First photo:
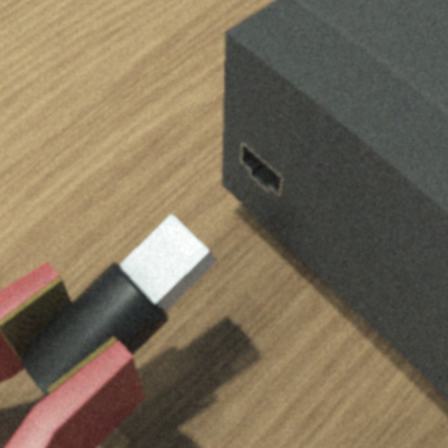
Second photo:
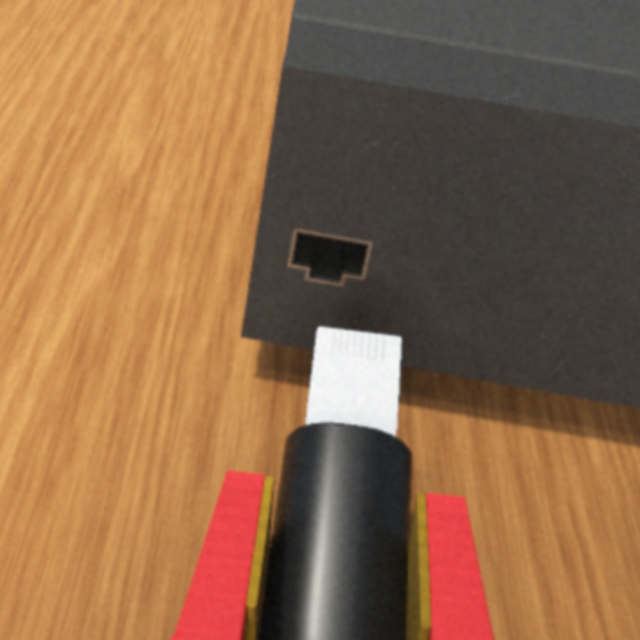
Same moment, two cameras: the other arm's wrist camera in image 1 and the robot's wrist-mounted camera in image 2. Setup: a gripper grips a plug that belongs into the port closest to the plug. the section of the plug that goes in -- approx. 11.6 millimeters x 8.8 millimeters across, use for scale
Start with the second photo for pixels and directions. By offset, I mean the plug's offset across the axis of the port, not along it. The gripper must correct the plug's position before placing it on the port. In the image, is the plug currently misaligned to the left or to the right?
To the right

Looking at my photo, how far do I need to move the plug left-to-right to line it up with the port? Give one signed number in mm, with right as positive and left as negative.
-5.5 mm

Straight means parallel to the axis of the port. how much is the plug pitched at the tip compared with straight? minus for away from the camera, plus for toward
+15.0°

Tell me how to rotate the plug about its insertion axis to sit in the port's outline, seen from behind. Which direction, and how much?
Clockwise, 5.3 degrees

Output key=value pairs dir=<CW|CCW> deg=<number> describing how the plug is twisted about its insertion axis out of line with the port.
dir=CCW deg=5.3

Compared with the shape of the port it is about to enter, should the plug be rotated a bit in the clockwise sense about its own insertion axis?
Yes

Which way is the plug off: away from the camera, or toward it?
toward

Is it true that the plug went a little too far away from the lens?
No

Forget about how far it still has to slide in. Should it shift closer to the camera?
No
